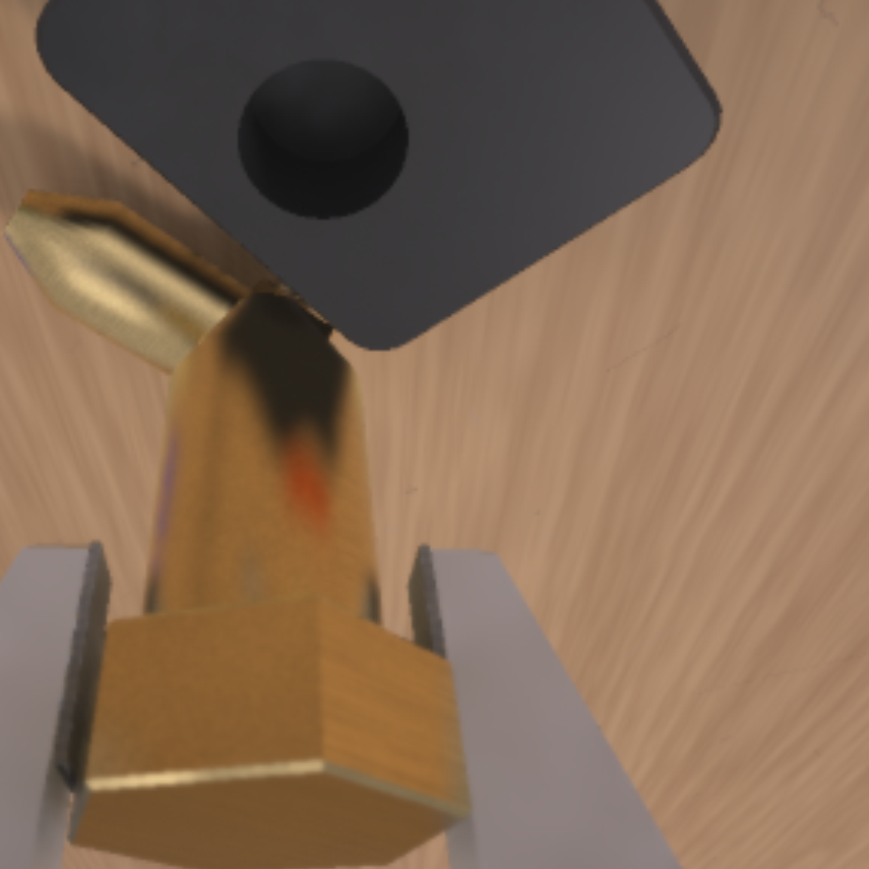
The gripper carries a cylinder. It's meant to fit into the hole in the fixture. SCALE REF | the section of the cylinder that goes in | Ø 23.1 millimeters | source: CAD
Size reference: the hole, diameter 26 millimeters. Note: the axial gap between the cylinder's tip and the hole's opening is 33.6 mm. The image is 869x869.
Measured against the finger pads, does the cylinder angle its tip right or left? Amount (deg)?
0 deg
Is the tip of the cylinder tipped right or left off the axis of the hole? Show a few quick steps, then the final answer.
Tip at (265, 319)
50 mm back along its center line: (261, 705)
If it were straight, that would be at (214, 683)
The difference has a component of 48.7 px right
At about 11.42 px/mm, that's 48.7 / 11.42 = 4.3 mm
Its rear end leans asin(4.3 / 50) = 5° that way, so its tip points left
=> Left
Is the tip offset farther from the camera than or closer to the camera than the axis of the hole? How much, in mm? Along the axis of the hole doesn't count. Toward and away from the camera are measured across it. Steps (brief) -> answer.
Tip at (265, 319), hole at (322, 144)
Gap along the axis ≈ 33.6 mm
Pushed straight in, it lands at (284, 187)
Its miss has a component of 46.6 px farther from the camera
Scale that way ≈ 5.86 px/mm
Offset = 46.6 / 5.86 = 8.0 mm
=> 8.0 mm farther
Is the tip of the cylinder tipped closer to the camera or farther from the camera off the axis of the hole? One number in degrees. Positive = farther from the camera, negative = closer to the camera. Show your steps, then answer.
Tip at (265, 319)
50 mm back along its center line: (261, 705)
If it were straight, that would be at (214, 683)
The difference has a component of 19.9 px farther from the camera
At about 5.24 px/mm, that's 19.9 / 5.24 = 3.8 mm
Its rear end leans asin(3.8 / 50) = 4° that way, so its tip points closer to the camera
=> -4
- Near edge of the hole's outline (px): (333, 59)
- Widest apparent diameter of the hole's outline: 171 px
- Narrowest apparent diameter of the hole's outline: 159 px
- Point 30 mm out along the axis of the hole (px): (313, 257)
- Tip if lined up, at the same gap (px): (311, 273)
